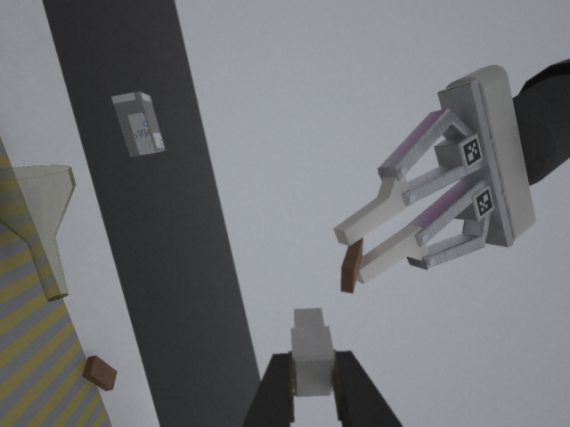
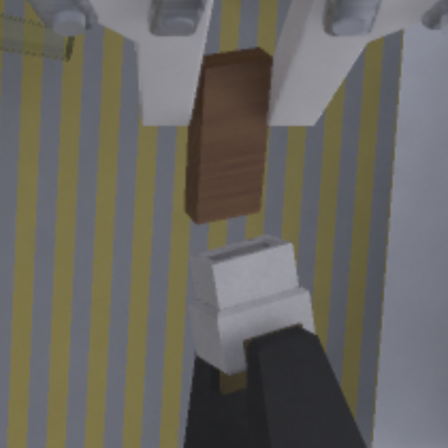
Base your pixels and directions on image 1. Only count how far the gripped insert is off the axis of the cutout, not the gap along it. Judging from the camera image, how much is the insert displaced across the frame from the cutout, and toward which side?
20.1 mm toward the right
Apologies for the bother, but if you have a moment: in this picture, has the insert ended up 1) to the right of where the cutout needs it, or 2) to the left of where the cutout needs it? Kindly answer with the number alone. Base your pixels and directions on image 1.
1
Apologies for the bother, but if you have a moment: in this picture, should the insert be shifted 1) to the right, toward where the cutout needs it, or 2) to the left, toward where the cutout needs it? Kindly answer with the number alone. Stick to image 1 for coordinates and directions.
2
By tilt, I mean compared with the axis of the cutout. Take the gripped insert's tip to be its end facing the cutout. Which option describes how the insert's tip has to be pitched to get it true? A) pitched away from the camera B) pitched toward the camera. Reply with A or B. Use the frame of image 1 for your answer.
A
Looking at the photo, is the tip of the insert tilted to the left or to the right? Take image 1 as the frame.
To the left.
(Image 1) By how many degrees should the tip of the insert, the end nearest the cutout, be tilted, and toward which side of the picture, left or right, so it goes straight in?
20° to the right
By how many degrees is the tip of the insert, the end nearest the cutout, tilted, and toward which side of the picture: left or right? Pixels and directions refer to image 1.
20° to the left
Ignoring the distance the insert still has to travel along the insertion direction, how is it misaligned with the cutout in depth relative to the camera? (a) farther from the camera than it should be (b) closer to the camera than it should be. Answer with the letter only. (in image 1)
b
